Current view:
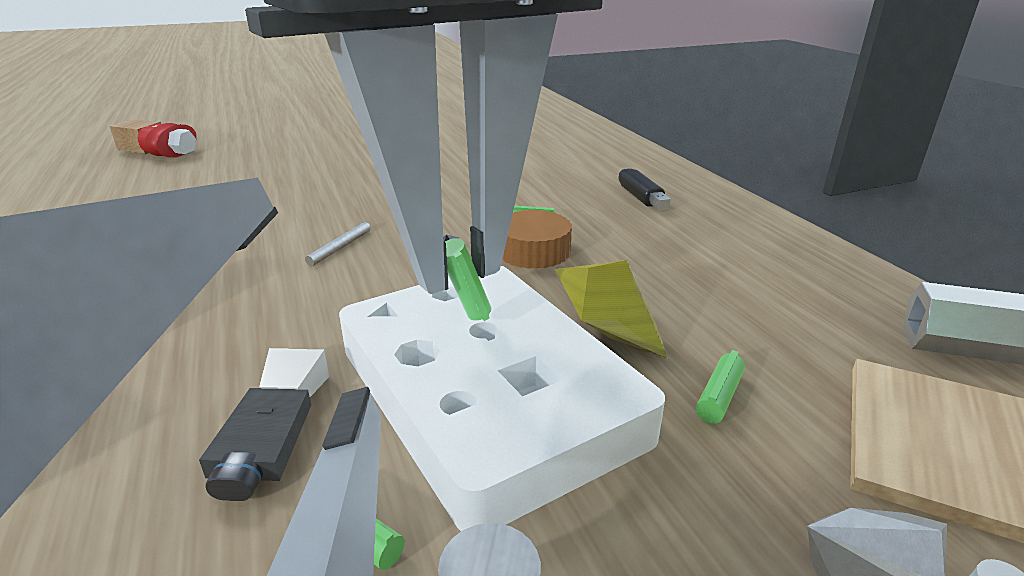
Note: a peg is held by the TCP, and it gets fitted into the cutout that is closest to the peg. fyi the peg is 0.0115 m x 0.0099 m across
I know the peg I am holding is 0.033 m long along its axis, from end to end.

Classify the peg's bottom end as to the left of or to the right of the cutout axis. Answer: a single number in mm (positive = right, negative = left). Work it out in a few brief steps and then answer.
Bottom at x=479, y=311, cutout at x=483, y=330
Gap along the axis ≈ 7.1 mm
Pushed straight in, it lands at x=479, y=326
Its miss has a component of 3.7 px left
Scale that way ≈ 2.56 px/mm
Offset = 3.7 / 2.56 = 1.4 mm
Final answer: -1.4
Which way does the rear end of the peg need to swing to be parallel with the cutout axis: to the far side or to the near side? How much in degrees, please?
11 degrees to the far side
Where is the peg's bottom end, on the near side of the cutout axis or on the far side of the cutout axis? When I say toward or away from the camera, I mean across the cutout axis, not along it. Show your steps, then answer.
Bottom at x=479, y=311, cutout at x=483, y=330
Gap along the axis ≈ 7.1 mm
Pushed straight in, it lands at x=479, y=326
Its miss has a component of 3.9 px to the far side
Scale that way ≈ 1.44 px/mm
Offset = 3.9 / 1.44 = 2.7 mm
Final answer: Far side
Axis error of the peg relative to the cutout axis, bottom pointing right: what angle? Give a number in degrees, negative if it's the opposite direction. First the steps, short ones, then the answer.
Bottom at x=479, y=311
30 mm back along its center line: x=453, y=252
If it were straight, that would be at x=477, y=241
The difference has a component of 23.9 px left
At about 2.79 px/mm, that's 23.9 / 2.79 = 8.6 mm
Its rear end leans asin(8.6 / 30) = 17° that way, so its bottom points right
Final answer: 17
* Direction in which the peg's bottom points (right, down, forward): [0.27, 0.71, 0.64]
